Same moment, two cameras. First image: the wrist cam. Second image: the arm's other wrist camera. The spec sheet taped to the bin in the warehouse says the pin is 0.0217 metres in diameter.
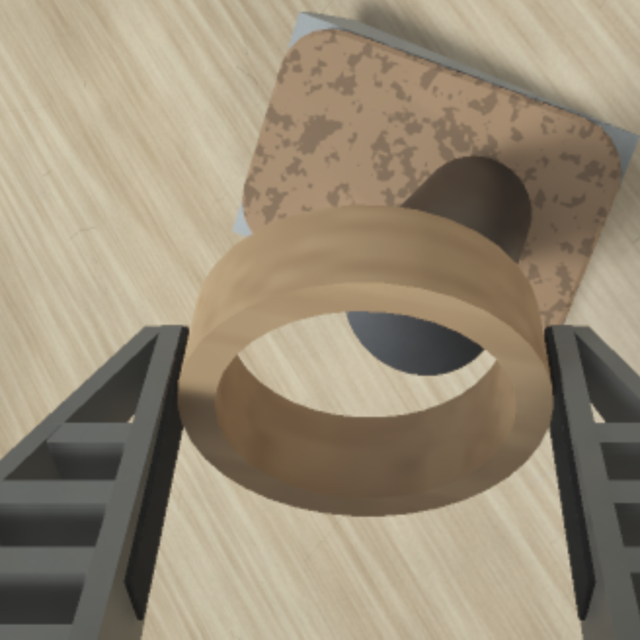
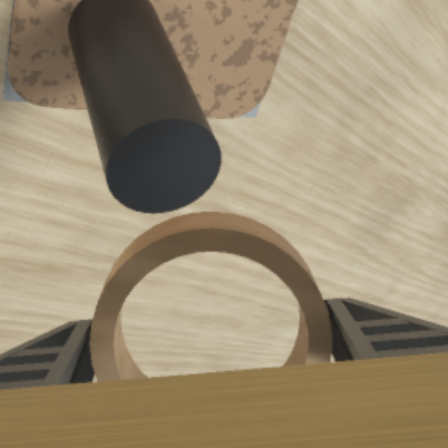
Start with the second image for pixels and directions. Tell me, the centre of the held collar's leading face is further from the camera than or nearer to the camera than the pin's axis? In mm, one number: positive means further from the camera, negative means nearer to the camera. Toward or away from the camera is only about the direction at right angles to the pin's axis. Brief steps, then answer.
The second image: leading end at (210, 318), pin at (164, 168)
The first image: leading end at (367, 332), pin at (420, 298)
Let g be the gap along the axis, d the offset away from the second image's camera, and s the offset to the right in the second image
s ≈ -1.3 mm
In the second image it looks 24.5 mm out along the axis: 0.64 g + 0.77 d + 0.01 s = 24.5
In the first image it looks 5.7 mm out along the axis: 0.35 g - 0.73 d + 0.59 s = 5.7
Solving: g = 31.0 mm, d = 6.0 mm
Answer: 6.0

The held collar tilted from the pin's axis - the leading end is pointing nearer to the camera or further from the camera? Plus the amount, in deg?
further, 31°

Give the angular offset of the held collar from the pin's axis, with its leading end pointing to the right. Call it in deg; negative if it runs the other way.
6
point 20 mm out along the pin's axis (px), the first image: (388, 351)
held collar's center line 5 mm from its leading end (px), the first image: (366, 371)
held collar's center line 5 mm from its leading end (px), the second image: (210, 331)
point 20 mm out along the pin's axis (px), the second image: (191, 242)
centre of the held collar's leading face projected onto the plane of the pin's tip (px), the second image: (166, 193)
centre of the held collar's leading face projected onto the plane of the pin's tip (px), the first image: (423, 254)

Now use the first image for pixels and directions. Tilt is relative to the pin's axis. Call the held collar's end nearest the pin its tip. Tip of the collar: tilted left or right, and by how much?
Left by 11°
